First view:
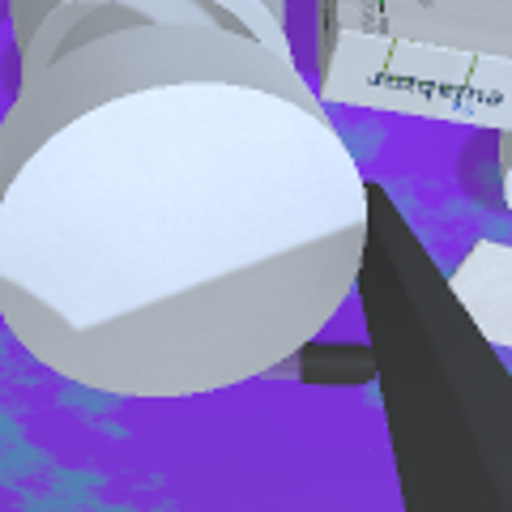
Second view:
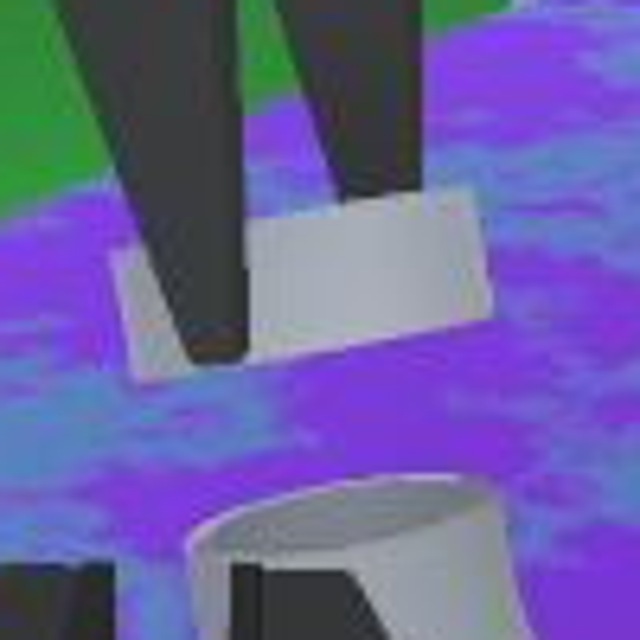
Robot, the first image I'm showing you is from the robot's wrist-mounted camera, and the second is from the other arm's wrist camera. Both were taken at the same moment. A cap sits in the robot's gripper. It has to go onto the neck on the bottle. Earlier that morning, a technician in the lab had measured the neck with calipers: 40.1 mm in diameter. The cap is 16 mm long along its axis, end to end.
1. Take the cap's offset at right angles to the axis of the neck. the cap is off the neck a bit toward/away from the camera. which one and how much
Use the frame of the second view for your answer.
toward, 1.1 mm
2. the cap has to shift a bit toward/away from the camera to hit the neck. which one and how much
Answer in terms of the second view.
away, 1.1 mm
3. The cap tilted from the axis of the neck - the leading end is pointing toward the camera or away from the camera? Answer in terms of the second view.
toward
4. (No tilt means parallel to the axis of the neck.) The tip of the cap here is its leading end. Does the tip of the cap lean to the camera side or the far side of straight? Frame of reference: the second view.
It leans to the camera side, by 6°.
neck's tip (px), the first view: (158, 93)
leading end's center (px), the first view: (161, 182)
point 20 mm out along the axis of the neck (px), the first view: (167, 173)
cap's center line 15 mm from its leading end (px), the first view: (181, 251)
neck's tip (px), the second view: (340, 512)
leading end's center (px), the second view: (315, 348)
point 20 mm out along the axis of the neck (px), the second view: (312, 355)
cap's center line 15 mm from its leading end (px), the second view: (292, 228)
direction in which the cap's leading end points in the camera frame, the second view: [0.19, 0.98, 0.11]
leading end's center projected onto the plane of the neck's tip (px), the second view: (343, 513)
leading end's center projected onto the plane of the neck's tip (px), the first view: (152, 98)
